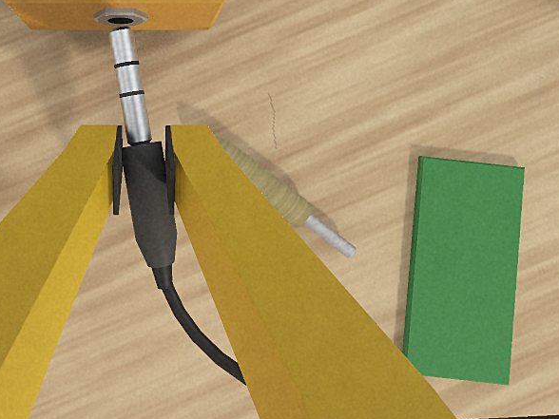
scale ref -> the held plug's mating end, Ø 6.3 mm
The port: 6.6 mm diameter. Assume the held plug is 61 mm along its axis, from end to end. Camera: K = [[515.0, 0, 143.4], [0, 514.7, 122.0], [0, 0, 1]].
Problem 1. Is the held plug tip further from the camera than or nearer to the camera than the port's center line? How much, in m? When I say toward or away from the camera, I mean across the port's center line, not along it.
0.000 m

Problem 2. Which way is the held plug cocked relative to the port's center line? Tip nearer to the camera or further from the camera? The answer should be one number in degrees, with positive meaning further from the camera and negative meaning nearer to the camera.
-2

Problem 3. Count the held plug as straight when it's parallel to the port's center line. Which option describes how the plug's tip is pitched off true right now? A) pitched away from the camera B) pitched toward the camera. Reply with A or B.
B

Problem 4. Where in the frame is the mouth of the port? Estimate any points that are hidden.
(120, 20)

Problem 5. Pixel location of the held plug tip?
(120, 28)

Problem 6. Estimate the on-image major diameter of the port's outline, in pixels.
26 px

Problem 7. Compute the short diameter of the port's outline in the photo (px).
6 px

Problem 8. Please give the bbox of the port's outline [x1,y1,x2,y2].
[107, 17, 133, 23]

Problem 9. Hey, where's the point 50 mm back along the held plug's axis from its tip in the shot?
(154, 222)

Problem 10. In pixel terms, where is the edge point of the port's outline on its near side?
(120, 17)

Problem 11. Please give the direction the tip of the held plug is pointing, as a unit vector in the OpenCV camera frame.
[-0.17, -0.99, 0.00]

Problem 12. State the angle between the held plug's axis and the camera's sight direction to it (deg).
79°

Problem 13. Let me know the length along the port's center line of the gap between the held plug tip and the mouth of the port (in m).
0.002 m

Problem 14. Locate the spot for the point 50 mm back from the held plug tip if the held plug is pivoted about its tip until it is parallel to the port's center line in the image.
(119, 227)

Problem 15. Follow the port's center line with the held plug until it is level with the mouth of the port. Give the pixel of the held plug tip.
(120, 20)
